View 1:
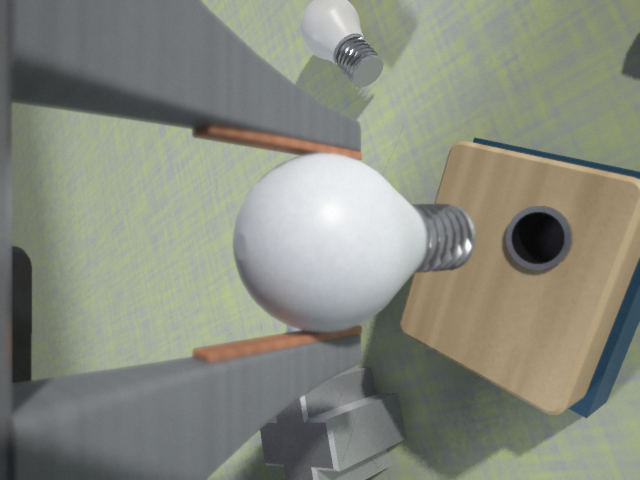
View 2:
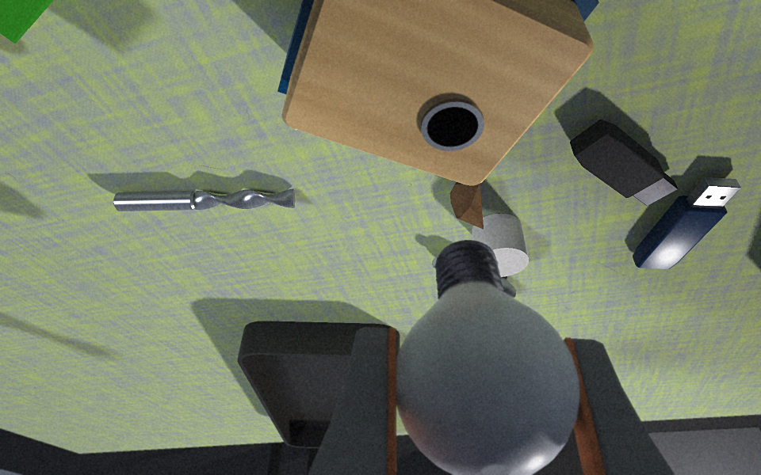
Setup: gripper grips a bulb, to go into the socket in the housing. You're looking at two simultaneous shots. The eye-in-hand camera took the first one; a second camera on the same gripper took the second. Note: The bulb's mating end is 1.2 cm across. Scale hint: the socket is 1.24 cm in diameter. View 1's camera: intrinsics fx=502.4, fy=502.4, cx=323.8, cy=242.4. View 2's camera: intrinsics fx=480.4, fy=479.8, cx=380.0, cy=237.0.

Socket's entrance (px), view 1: (537, 238)
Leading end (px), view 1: (452, 236)
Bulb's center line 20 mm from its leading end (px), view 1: (362, 241)
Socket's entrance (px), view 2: (452, 127)
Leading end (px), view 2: (465, 262)
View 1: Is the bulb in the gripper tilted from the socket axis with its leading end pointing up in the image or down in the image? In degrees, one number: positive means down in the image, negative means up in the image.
-3
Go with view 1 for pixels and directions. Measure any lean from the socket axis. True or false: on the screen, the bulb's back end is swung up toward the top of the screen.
False
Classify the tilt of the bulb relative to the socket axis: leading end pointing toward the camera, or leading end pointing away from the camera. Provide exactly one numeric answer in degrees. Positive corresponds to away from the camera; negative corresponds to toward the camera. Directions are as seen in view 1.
-14
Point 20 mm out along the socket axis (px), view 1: (500, 237)
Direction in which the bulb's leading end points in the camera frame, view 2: [0.05, -0.62, 0.78]
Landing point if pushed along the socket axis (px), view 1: (536, 238)
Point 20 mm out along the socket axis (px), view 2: (458, 187)
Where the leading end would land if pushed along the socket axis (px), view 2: (452, 127)
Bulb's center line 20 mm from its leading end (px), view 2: (477, 343)
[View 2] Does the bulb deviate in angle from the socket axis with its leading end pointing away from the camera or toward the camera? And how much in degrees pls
14° away
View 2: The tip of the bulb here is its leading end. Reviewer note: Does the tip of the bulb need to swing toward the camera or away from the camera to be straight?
The tip needs to swing 14° toward the camera.
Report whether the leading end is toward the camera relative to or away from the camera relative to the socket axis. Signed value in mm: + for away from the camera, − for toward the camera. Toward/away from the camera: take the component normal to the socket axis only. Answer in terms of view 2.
0
